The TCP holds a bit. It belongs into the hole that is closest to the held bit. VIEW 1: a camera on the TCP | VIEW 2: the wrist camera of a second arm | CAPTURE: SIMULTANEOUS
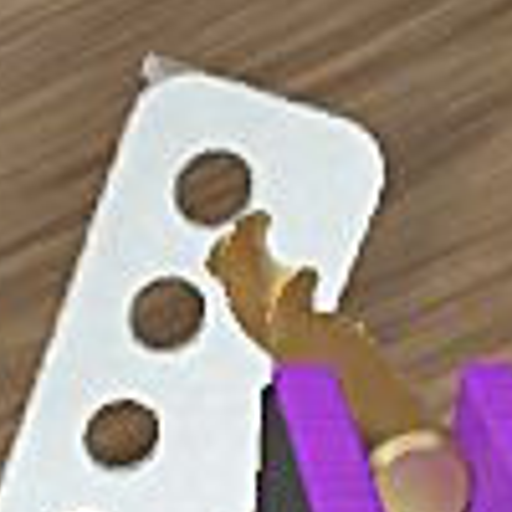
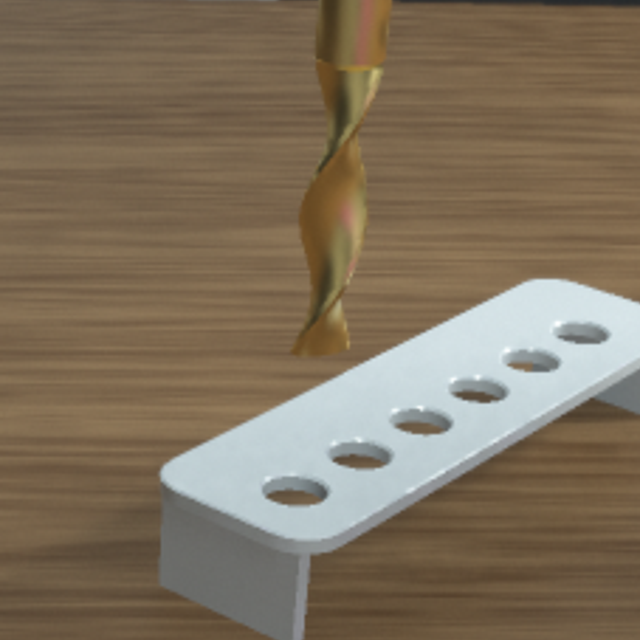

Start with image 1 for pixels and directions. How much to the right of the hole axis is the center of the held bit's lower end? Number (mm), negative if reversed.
-2
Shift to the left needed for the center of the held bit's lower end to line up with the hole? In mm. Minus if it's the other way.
-2
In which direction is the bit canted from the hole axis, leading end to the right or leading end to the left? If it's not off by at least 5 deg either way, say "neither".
neither
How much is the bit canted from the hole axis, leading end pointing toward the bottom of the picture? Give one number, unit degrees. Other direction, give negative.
1
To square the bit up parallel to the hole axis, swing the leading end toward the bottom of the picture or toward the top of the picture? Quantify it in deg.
1 deg up
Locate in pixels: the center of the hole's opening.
(216, 191)
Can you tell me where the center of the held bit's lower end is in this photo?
(238, 243)
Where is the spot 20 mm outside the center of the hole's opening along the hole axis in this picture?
(246, 230)
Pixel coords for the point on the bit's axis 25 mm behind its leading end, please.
(279, 300)
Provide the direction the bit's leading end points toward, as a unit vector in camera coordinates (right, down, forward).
[-0.08, -0.35, 0.93]
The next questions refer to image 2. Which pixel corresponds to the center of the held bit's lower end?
(320, 349)
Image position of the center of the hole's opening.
(294, 489)
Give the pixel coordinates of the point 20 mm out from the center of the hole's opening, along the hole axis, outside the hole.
(304, 378)
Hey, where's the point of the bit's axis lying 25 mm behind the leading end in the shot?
(335, 198)
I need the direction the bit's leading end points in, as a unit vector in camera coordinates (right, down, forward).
[-0.05, 0.83, 0.55]
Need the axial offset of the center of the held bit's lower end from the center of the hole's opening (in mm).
26
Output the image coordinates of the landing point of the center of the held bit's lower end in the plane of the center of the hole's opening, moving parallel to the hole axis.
(307, 491)
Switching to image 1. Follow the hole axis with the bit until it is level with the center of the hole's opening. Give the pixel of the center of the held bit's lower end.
(200, 191)
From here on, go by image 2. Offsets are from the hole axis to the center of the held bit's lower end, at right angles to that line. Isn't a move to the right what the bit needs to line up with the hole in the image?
No
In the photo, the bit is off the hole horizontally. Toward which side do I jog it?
The left side
